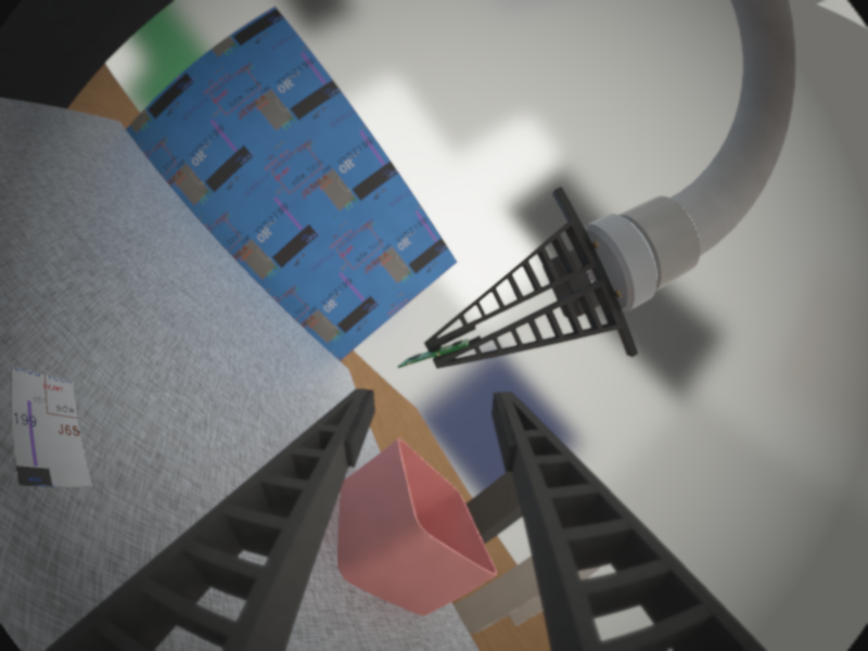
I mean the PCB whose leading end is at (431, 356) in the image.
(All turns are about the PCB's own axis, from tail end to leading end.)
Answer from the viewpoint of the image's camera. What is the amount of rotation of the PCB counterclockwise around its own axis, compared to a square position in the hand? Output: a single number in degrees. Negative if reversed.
-7
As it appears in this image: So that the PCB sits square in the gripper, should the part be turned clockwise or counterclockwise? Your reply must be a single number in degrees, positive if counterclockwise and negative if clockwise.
7
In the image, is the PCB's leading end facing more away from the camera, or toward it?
Toward
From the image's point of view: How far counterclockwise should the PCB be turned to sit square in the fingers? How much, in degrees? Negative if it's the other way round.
7
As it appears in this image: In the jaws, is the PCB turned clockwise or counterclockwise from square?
Clockwise
